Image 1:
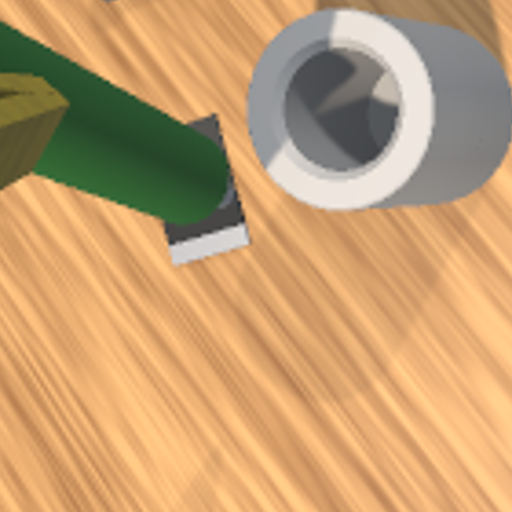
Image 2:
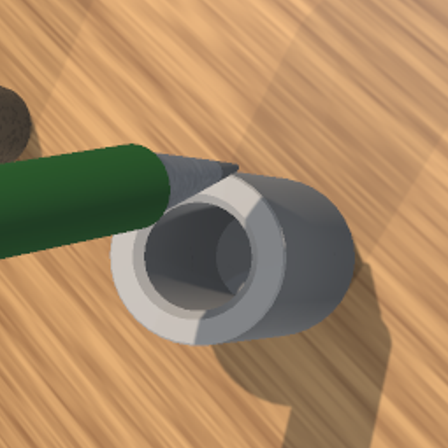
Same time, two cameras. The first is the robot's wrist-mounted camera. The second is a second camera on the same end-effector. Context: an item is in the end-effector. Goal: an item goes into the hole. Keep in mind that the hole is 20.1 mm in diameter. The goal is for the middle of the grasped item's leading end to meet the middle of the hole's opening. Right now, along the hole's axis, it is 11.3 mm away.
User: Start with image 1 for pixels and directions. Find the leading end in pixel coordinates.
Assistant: x=231, y=199

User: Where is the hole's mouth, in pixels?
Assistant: x=335, y=109

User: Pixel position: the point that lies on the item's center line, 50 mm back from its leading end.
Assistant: x=131, y=153

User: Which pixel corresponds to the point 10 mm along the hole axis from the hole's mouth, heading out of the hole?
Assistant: x=307, y=107

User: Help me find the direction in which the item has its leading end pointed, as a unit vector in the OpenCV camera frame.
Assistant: [0.40, 0.21, 0.89]

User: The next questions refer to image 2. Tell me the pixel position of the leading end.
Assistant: x=235, y=167

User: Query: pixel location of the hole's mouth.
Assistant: x=192, y=256

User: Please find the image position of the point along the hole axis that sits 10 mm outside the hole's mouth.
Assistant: x=169, y=256

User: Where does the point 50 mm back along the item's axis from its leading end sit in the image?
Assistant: x=30, y=205

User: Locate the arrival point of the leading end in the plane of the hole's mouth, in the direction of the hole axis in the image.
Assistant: x=260, y=171

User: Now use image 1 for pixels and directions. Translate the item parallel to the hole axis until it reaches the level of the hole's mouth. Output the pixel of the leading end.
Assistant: x=265, y=197

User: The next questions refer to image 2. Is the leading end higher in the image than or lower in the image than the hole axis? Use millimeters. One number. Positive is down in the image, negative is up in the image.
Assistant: -16

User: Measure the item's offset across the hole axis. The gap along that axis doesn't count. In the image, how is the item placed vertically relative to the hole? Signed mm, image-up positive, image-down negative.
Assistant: +16 mm

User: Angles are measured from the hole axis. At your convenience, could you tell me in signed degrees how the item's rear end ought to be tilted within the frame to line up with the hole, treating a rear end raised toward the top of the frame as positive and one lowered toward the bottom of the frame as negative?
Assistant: +10°

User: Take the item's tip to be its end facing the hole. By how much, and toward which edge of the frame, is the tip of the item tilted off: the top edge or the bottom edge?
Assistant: 10° toward the top edge

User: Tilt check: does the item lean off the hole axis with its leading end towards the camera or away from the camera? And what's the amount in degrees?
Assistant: Towards, 12°

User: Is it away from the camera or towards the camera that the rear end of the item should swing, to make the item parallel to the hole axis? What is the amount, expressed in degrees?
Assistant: Towards, 12°

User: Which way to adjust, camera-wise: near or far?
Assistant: Far.

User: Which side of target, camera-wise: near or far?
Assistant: Near.

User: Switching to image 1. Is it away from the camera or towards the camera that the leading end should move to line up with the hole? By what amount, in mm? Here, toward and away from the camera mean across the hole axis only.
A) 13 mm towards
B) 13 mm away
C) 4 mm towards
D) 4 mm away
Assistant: A
